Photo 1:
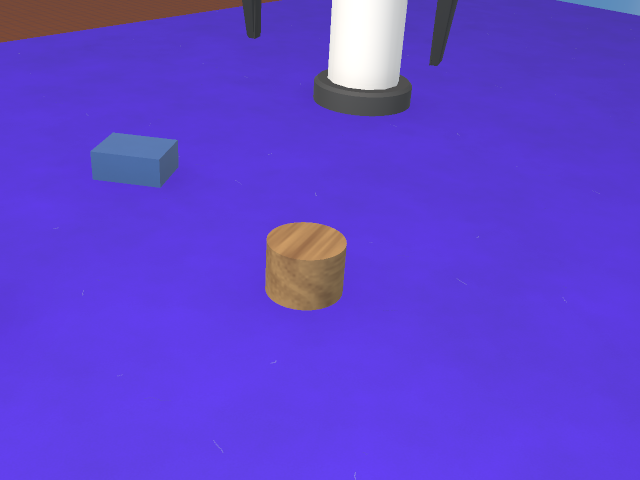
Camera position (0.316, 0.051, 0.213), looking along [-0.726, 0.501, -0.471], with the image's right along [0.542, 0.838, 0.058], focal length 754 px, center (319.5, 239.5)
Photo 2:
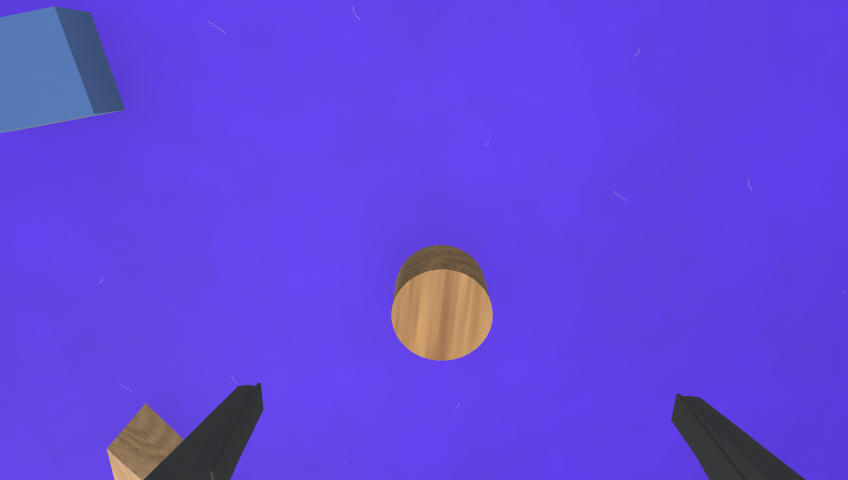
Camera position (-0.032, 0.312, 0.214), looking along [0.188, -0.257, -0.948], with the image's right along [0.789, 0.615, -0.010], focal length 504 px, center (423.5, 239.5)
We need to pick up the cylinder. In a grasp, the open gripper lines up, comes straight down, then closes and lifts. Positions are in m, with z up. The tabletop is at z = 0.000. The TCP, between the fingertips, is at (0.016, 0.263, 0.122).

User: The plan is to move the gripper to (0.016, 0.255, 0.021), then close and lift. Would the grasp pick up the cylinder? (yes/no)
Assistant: no

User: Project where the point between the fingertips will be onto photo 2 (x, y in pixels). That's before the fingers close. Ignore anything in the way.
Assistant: (437, 260)
